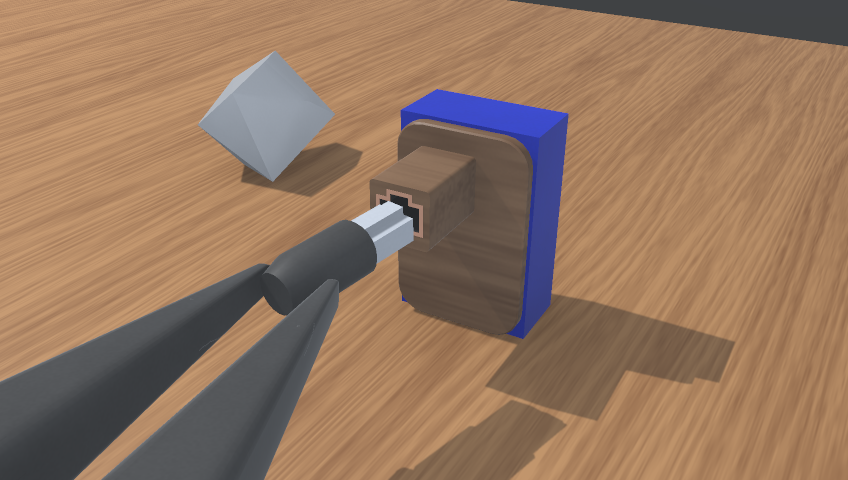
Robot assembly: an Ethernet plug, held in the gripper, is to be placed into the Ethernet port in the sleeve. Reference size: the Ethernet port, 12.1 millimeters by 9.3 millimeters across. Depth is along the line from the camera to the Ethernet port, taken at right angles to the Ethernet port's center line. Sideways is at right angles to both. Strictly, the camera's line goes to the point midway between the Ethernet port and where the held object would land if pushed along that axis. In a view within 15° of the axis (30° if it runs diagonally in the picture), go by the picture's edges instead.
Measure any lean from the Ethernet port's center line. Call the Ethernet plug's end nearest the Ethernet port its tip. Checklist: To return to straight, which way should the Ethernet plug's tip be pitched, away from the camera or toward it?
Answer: The tip should be pitched 11° away from the camera.
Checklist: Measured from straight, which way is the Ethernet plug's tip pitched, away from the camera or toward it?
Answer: The tip is pitched 11° toward the camera.
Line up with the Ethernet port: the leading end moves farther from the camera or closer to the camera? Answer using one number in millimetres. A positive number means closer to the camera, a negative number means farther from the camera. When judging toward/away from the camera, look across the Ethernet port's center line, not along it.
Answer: -1.0
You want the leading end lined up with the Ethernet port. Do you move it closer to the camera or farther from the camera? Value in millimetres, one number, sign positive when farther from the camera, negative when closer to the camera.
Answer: 1.0
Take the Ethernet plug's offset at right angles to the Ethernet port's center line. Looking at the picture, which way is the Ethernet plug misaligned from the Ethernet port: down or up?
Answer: Down
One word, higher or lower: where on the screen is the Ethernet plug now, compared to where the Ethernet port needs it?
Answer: lower
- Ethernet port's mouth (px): [399, 215]
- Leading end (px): [397, 221]
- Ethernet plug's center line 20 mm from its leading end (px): [342, 254]
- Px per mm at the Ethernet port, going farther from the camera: 2.9
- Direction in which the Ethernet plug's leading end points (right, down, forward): [0.65, -0.42, 0.63]
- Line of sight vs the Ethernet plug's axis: 52°
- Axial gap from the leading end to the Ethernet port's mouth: 3.3 mm
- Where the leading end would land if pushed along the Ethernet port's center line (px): [403, 216]
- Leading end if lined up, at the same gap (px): [392, 220]
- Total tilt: 12°
